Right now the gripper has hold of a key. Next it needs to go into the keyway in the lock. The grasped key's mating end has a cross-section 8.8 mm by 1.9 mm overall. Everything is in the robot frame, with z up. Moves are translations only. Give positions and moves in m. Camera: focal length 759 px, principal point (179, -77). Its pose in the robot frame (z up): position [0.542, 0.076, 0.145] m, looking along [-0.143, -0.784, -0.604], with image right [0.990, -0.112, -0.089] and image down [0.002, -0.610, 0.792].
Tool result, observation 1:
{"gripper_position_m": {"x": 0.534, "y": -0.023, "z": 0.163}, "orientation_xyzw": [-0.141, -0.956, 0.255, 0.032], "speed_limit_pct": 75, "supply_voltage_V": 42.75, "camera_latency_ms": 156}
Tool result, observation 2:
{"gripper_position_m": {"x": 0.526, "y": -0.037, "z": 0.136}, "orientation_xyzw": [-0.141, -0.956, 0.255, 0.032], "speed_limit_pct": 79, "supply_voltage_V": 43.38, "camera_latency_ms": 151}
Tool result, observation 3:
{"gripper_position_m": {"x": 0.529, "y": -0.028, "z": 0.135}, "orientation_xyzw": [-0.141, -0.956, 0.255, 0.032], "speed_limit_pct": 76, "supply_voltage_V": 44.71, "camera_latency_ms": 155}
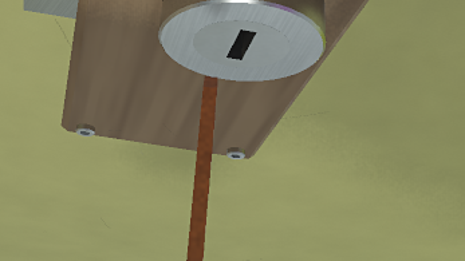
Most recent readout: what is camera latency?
155 ms
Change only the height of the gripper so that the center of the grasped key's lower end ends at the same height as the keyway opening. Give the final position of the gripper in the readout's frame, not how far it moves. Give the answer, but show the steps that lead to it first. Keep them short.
Now at {"x": 0.529, "y": -0.028, "z": 0.135}
Move by {"x": 0.000, "y": 0.000, "z": -0.007}
x: 0.529 + 0.000 = 0.529
y: -0.028 + 0.000 = -0.028
z: 0.135 - 0.007 = 0.128
Final answer: {"x": 0.529, "y": -0.028, "z": 0.128}
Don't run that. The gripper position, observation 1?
{"x": 0.534, "y": -0.023, "z": 0.163}
